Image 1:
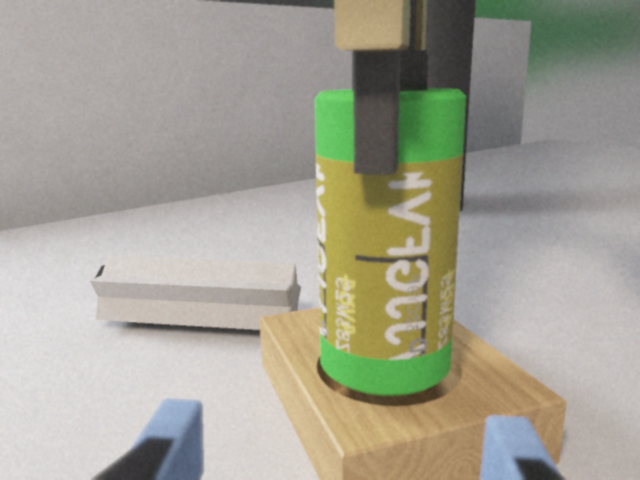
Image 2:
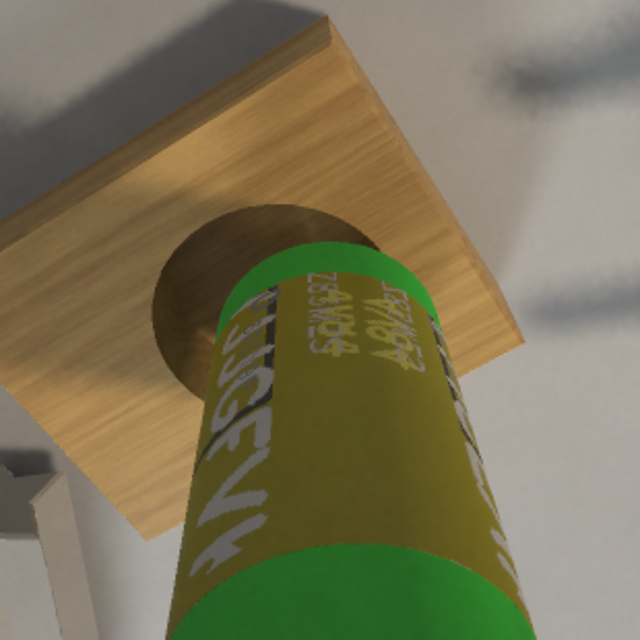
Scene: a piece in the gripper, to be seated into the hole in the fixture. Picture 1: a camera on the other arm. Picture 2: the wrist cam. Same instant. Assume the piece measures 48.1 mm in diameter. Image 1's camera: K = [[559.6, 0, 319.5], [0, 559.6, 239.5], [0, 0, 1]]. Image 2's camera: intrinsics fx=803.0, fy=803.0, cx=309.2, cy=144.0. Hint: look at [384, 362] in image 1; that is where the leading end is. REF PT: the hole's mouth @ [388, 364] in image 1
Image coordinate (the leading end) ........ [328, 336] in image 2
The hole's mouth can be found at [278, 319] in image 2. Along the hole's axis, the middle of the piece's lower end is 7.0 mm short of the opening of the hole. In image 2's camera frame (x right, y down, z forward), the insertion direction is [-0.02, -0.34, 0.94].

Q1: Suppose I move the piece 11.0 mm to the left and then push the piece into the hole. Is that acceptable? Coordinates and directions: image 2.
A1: Yes. It's already straight, so go ahead.
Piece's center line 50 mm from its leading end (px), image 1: [386, 234]
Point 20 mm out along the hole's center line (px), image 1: [389, 318]
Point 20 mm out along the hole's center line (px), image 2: [276, 373]
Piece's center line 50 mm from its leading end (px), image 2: [339, 514]
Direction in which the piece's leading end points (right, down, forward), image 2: [-0.02, -0.34, 0.94]
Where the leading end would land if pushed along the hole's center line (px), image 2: [327, 319]
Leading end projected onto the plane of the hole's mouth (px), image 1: [384, 379]

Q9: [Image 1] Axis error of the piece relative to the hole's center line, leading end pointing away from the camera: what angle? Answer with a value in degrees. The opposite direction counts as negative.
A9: 0.0

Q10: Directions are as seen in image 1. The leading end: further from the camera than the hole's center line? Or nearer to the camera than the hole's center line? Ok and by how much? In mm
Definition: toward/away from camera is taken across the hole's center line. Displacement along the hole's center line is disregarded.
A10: Nearer, 10.9 mm

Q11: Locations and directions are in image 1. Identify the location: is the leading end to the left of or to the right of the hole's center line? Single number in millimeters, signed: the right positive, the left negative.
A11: -1.3

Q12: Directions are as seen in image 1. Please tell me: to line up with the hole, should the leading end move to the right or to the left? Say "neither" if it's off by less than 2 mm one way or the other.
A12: neither
